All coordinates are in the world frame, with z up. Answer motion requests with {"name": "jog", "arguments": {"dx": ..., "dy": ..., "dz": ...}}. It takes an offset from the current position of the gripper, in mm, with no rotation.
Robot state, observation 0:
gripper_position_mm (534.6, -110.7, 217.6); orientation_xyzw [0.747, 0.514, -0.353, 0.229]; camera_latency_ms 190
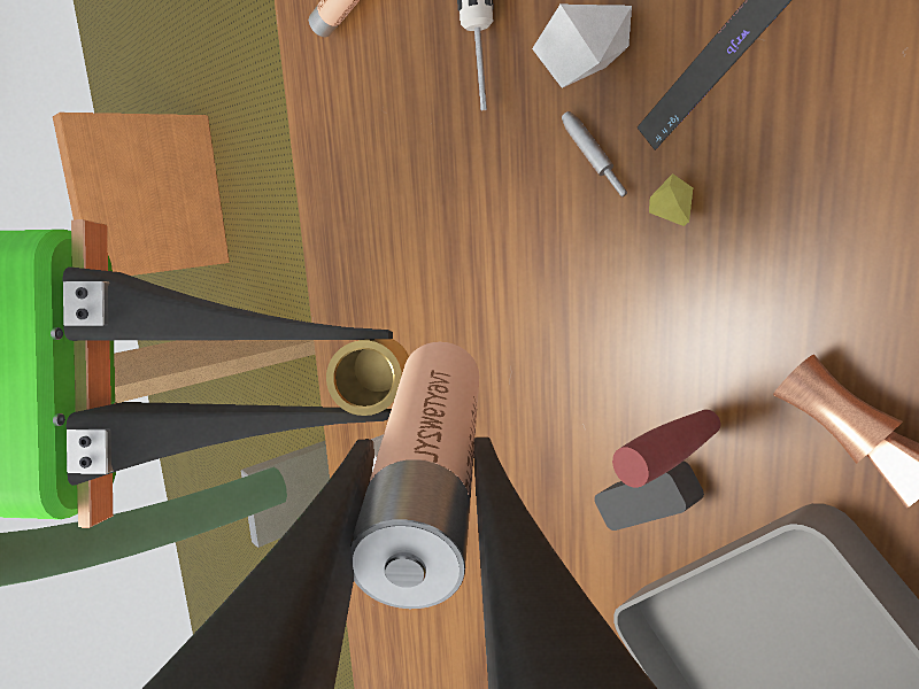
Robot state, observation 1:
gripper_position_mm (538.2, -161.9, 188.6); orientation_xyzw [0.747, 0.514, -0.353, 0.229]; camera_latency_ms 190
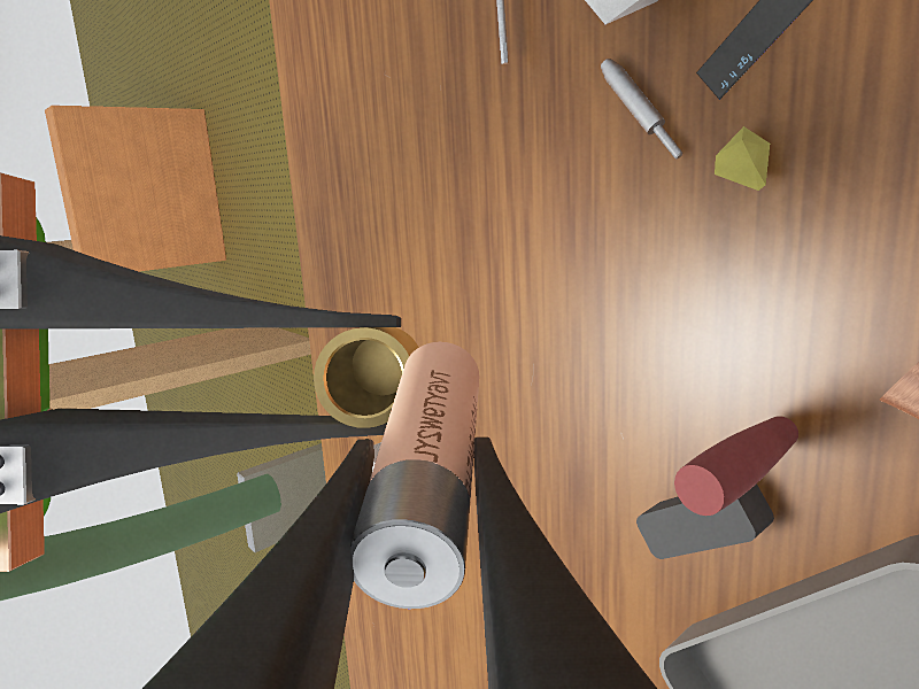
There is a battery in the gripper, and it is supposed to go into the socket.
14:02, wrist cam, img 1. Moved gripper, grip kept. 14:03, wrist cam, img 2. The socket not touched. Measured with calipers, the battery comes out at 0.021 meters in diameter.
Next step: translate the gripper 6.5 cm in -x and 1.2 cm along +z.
{"name": "jog", "arguments": {"dx": -65.0, "dy": 0.0, "dz": 12.0}}
